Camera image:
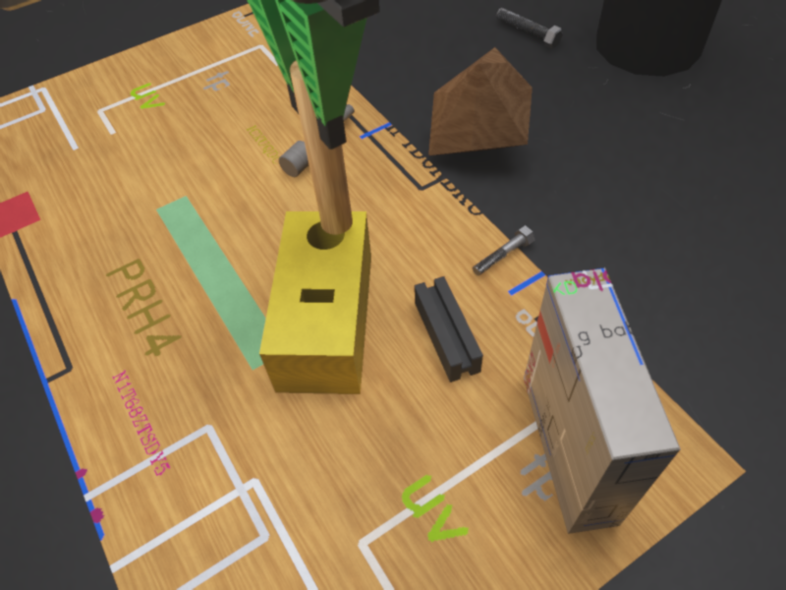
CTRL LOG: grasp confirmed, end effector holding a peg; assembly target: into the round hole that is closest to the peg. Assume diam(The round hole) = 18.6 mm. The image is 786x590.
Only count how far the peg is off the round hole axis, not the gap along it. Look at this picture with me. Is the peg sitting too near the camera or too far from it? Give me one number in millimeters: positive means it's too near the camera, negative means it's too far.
-3 mm
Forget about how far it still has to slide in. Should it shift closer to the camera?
Yes
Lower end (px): [337, 222]
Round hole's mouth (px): [325, 234]
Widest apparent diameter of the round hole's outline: 38 px
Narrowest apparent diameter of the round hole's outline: 29 px
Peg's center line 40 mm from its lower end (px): [326, 159]
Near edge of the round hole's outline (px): [328, 249]
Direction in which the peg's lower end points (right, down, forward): [0.05, 0.58, 0.81]
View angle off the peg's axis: 42 degrees
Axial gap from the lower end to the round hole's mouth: 5 mm
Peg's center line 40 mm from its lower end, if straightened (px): [326, 159]
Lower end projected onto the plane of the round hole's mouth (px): [338, 228]
